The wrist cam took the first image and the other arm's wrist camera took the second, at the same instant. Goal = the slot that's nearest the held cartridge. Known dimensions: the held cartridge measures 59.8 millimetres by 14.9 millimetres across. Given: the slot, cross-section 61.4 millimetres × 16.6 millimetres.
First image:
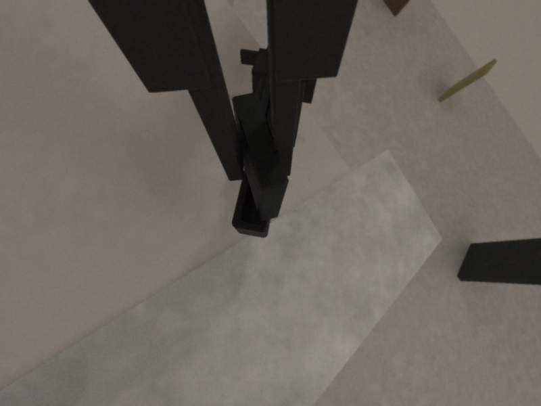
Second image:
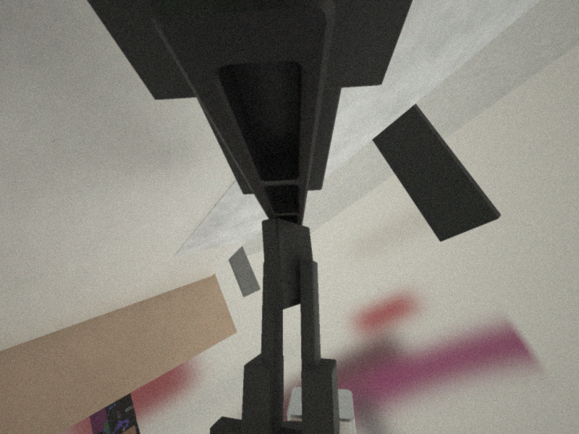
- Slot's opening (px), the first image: [258, 185]
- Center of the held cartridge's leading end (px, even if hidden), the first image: [258, 185]
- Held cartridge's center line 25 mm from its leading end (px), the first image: [258, 171]
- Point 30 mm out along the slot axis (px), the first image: [256, 169]
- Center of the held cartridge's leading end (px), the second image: [287, 224]
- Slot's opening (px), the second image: [287, 223]
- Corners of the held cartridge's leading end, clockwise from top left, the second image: [262, 220], [276, 217], [308, 227], [296, 229]
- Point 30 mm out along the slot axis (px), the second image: [289, 258]
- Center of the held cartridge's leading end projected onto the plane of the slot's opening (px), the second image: [287, 223]
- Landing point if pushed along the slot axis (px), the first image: [258, 185]
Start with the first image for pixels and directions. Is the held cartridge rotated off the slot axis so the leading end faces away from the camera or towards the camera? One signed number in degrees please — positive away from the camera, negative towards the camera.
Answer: -1.3
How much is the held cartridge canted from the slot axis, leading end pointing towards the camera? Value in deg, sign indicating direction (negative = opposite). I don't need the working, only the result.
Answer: 1.3
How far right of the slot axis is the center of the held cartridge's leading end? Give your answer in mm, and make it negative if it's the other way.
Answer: 0
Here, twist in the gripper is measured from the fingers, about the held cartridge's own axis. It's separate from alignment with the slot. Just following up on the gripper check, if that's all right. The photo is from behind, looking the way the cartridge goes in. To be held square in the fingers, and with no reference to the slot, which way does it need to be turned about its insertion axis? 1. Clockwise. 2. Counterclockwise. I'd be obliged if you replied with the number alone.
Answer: 1
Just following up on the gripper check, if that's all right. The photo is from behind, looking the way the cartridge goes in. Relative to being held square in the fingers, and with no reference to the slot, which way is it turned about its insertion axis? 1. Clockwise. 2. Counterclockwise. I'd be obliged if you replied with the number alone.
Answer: 2
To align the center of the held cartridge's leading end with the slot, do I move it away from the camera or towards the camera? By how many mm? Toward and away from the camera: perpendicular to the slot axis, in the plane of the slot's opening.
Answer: 0 mm
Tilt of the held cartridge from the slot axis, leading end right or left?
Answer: Left
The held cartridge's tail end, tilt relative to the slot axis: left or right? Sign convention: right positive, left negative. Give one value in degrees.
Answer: 2.9
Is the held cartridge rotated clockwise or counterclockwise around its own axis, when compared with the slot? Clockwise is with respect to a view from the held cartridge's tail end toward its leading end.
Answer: Counterclockwise
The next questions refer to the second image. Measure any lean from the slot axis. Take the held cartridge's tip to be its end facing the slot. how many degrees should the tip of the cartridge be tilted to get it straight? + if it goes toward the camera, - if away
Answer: +2.2°
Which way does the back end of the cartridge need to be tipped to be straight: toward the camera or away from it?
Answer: The back end needs to be tipped away from the camera.
